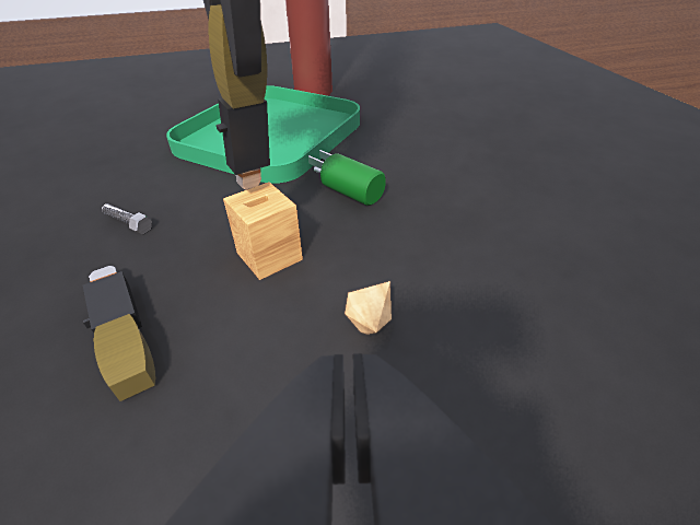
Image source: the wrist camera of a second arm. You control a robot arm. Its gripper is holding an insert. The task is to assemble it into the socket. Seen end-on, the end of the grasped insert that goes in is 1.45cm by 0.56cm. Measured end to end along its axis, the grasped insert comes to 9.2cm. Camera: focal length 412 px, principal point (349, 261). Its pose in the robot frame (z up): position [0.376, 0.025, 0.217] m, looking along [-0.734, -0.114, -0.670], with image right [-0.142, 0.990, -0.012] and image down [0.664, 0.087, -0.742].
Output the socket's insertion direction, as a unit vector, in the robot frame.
[0.00, 0.00, -1.00]
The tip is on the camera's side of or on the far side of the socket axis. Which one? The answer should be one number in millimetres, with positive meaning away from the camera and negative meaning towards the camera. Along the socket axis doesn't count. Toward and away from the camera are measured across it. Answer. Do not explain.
8.2
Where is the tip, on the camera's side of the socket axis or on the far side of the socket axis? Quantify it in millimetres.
Far side, 8.2 mm
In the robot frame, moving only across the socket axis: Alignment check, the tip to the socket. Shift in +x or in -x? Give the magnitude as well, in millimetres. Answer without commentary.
+x, 6.6 mm
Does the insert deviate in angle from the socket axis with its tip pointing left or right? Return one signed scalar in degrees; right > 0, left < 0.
-5
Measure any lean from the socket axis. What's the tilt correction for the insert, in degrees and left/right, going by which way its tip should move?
5° right
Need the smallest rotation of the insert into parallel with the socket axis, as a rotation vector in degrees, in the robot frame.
[7, -3, 0]
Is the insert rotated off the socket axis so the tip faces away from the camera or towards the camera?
Away
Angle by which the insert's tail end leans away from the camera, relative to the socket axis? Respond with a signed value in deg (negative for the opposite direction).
-5
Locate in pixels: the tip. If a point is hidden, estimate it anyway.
(250, 186)
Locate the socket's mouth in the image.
(257, 201)
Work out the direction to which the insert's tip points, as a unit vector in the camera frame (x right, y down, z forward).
[-0.10, 0.69, 0.71]
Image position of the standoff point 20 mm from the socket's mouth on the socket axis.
(251, 170)
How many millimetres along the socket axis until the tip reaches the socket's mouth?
5.6 mm
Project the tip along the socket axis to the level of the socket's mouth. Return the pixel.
(252, 194)
